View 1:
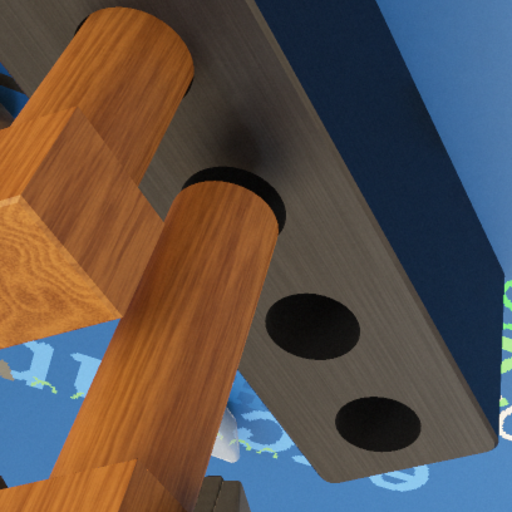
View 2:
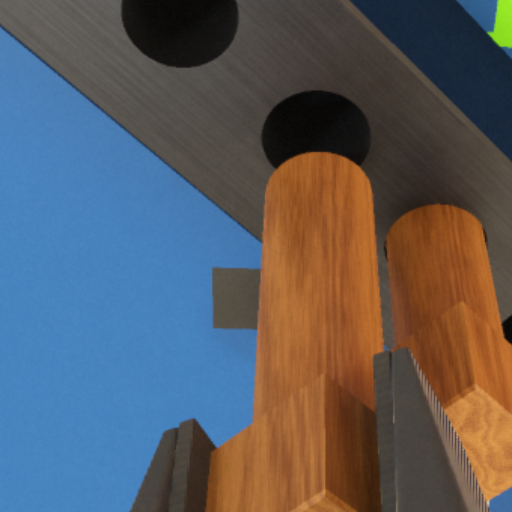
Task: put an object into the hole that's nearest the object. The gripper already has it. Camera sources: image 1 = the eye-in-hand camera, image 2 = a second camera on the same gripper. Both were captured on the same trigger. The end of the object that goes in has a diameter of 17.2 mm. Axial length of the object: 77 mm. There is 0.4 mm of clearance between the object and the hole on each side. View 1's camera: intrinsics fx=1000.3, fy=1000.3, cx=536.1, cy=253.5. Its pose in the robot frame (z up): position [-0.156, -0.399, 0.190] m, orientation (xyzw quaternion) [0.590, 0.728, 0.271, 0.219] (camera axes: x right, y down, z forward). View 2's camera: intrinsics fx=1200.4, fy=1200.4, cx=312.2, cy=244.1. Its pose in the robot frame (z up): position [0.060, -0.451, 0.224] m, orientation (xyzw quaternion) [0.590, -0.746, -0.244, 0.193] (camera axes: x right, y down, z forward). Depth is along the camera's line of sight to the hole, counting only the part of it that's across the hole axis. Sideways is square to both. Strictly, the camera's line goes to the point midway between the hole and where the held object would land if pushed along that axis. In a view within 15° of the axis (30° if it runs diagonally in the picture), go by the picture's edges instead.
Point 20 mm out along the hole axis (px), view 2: x=316, y=207
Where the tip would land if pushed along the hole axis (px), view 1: x=238, y=187
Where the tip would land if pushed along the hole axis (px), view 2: x=318, y=164
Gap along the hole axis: 7.9 mm
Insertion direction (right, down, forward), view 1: [0.00, -0.65, 0.76]
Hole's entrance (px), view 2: x=316, y=138
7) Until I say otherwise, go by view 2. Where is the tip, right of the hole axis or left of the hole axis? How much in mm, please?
Right, 0.3 mm
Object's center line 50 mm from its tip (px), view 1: x=134, y=463
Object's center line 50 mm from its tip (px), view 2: x=320, y=406
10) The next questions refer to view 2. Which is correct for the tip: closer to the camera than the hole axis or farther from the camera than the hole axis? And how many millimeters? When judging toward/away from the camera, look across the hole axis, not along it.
Farther, 5.0 mm
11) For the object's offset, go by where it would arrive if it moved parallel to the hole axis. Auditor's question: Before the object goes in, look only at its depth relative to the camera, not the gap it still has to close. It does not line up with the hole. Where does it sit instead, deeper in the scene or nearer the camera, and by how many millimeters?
Deeper in the scene, 5.0 mm
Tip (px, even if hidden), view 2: x=318, y=190
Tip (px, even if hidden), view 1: x=227, y=215
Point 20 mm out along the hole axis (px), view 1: x=204, y=287
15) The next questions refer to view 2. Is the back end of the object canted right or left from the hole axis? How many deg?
0 deg
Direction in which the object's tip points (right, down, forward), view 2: [0.00, -0.59, 0.81]
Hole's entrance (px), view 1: x=233, y=208
